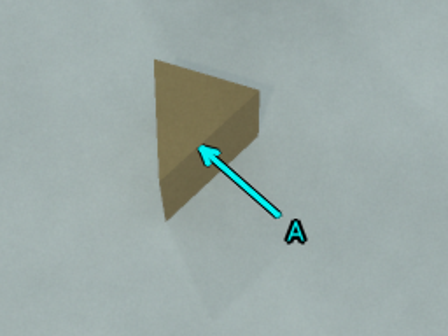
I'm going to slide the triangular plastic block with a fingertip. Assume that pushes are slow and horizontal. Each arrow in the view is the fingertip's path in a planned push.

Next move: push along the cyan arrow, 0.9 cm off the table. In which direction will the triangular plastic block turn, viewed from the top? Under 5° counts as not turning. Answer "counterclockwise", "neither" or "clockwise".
neither
